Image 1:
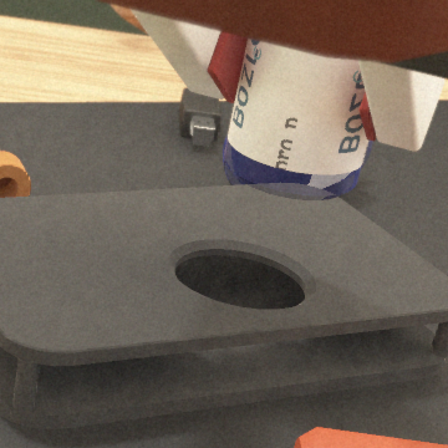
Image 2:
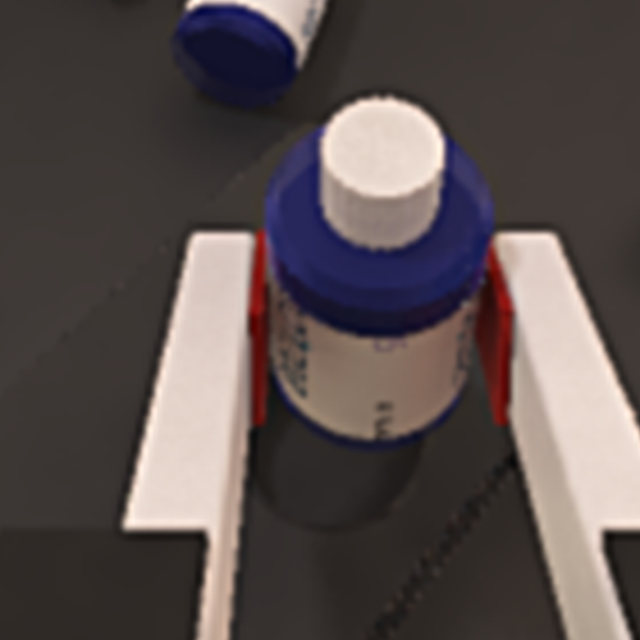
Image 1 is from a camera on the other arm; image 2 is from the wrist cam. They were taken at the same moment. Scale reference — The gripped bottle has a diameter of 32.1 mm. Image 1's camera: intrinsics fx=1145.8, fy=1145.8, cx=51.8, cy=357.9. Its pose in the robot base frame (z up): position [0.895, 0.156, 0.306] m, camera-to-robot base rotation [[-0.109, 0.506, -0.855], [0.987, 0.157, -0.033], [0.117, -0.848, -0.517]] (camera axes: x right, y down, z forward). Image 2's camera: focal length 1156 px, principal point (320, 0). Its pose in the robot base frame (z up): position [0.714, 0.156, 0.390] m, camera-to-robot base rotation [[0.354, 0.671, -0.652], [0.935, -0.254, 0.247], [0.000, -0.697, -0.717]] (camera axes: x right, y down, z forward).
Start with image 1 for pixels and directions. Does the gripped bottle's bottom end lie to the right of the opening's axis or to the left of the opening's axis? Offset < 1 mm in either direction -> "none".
right
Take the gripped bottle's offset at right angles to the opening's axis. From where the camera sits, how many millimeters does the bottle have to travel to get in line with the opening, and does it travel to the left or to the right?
5.6 mm, to the left
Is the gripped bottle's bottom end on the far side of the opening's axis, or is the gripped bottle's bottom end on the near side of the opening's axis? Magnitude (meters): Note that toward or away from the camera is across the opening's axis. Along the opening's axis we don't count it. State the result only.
near side, 0.0030 m
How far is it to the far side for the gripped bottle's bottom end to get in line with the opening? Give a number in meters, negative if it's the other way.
0.0030
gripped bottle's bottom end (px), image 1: (288, 176)
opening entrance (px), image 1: (242, 272)
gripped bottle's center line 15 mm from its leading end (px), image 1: (302, 116)
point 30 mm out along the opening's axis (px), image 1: (267, 162)
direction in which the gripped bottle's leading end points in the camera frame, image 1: [-0.12, 0.85, 0.52]
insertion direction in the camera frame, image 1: [-0.12, 0.85, 0.52]
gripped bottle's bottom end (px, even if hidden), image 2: (369, 363)
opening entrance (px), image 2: (331, 427)
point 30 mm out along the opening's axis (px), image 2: (332, 350)
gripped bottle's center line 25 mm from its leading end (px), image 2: (374, 285)
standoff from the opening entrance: 0.0288 m
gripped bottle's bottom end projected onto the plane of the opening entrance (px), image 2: (364, 436)
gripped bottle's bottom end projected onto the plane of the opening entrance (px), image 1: (262, 282)
